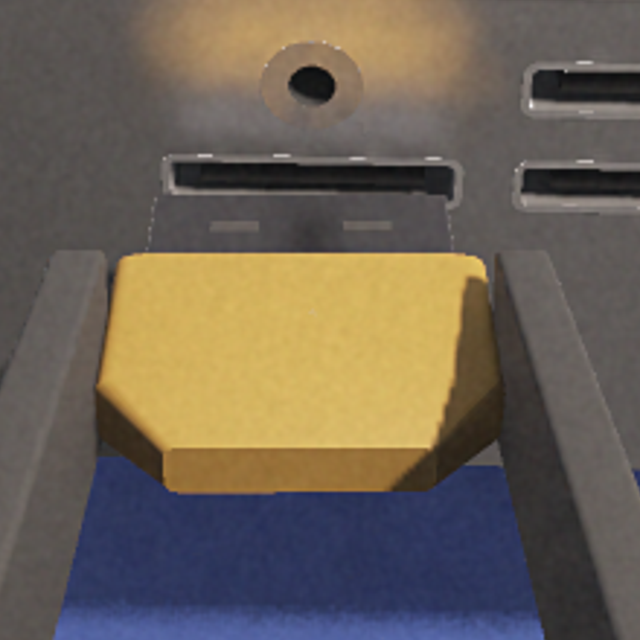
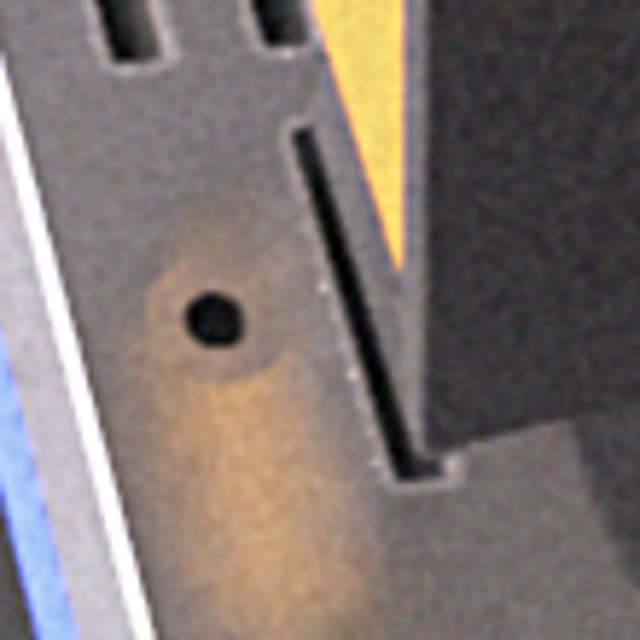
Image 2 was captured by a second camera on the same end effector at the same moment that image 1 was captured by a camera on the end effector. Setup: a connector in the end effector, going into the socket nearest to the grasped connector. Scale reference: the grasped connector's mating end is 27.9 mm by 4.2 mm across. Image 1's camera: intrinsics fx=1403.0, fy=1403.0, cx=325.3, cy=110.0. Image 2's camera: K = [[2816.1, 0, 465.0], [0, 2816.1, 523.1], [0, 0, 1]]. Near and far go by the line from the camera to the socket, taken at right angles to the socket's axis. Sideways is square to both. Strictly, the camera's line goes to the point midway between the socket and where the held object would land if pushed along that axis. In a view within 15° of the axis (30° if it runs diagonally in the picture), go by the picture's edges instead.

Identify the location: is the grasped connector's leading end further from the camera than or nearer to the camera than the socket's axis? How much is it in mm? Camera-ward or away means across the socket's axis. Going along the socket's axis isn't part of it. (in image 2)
0.7 mm nearer
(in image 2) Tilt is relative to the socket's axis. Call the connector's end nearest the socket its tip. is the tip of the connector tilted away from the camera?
no
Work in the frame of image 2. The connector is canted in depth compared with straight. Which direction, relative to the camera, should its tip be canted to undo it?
Away from the camera
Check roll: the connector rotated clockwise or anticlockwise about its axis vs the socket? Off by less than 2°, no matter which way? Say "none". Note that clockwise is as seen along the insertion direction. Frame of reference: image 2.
none
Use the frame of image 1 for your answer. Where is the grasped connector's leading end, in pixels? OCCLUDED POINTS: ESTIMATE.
(300, 210)
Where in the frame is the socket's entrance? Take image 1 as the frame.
(312, 182)
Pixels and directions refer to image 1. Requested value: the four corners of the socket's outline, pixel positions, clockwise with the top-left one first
(169, 160), (455, 166), (453, 203), (171, 197)
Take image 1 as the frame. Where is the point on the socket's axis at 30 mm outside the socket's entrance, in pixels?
(299, 395)
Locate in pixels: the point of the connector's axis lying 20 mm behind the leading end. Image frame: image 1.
(300, 355)
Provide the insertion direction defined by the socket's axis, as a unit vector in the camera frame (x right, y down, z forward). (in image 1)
[0.03, -0.53, 0.85]
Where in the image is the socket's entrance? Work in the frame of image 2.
(370, 298)
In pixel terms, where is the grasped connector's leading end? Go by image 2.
(389, 277)
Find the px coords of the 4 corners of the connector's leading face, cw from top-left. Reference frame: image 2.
(306, 109), (362, 103), (476, 453), (417, 462)
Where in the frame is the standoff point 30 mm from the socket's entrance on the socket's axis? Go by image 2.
(477, 59)
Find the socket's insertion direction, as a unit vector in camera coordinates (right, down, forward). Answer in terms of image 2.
[-0.24, 0.41, 0.88]
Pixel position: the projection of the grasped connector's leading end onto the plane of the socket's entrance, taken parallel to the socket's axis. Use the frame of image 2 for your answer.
(374, 310)
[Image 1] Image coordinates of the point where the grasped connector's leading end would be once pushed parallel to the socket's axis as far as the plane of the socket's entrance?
(302, 182)
